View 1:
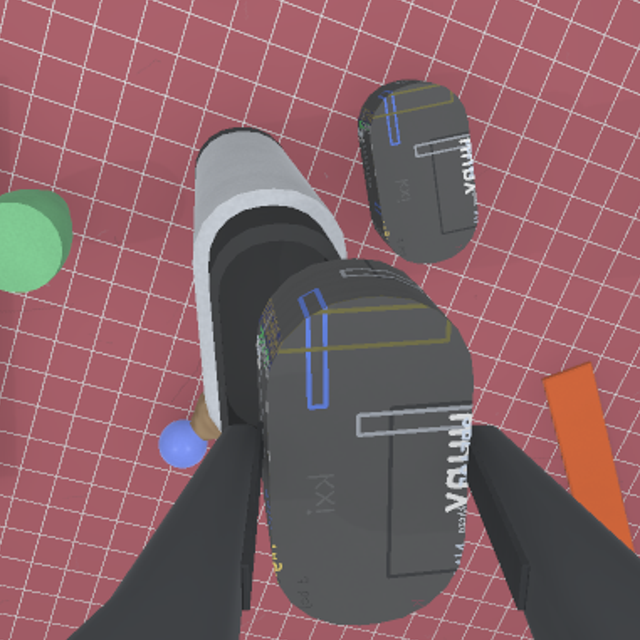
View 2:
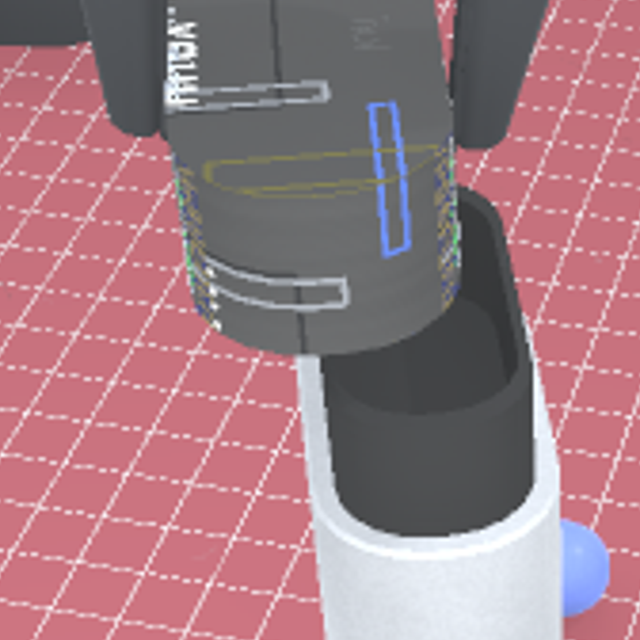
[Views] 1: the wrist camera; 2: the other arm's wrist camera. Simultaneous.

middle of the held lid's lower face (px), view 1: [346, 412]
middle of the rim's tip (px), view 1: [282, 358]
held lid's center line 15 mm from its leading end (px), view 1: [363, 456]
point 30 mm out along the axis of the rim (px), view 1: [303, 440]
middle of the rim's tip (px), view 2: [416, 297]
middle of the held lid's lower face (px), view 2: [319, 210]
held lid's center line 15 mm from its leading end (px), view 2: [308, 93]
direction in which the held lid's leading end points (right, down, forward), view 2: [0.00, 0.69, 0.73]
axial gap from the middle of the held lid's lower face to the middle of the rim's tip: 8 mm
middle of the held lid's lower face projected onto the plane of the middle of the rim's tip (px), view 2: [325, 265]
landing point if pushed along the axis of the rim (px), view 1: [339, 394]
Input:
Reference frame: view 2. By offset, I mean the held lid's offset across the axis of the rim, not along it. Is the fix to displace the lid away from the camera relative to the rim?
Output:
No
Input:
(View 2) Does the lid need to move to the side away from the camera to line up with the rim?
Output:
No
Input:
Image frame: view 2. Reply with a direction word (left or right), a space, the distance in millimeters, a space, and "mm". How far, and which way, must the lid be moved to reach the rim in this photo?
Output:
right 10 mm
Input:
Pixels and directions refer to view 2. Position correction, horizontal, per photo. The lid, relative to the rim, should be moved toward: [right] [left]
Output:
Right
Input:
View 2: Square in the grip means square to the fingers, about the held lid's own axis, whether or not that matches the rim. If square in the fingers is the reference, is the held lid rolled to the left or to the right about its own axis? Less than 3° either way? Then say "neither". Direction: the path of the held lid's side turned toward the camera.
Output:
neither
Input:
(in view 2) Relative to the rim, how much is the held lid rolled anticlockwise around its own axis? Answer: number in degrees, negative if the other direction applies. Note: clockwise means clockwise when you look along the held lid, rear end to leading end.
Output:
-1
